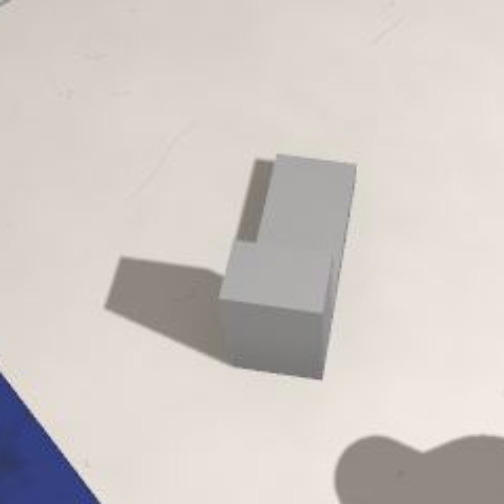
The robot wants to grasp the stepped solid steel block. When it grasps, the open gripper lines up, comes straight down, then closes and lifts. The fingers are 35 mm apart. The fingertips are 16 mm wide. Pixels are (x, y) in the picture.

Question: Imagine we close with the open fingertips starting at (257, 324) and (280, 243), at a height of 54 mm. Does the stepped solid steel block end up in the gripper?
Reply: Yes
